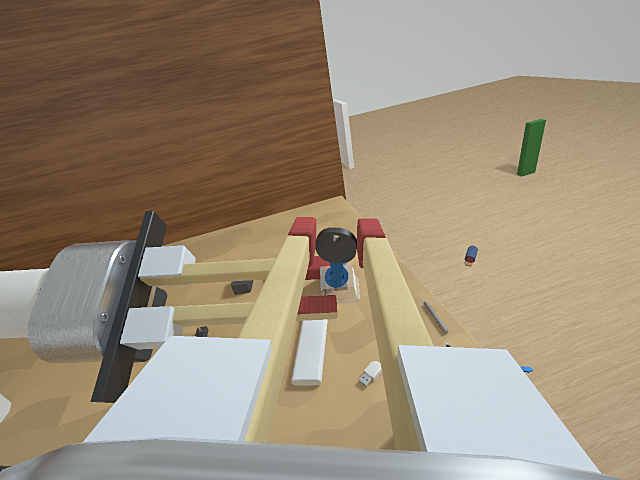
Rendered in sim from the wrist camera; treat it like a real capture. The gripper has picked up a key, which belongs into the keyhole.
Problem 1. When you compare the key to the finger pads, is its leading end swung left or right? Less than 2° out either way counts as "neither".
neither

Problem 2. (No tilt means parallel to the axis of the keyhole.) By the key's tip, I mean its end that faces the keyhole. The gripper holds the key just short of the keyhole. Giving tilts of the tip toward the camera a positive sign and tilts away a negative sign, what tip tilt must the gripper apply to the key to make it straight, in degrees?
-17°

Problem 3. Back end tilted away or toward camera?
away

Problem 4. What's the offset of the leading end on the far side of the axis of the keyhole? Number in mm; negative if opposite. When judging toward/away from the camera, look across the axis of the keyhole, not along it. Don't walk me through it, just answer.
-7.1

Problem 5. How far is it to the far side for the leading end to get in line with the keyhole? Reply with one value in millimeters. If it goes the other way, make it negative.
7.1

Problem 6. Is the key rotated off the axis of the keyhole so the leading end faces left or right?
Left
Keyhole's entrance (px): (336, 276)
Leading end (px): (335, 285)
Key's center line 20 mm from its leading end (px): (335, 257)
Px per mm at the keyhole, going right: 1.8
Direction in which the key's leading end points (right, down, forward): [0.01, 0.76, 0.65]
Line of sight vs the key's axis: 41°
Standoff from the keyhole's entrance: 5.5 mm
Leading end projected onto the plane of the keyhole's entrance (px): (336, 289)
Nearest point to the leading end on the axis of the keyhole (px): (335, 272)
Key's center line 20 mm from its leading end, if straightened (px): (329, 270)
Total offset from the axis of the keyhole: 7.5 mm
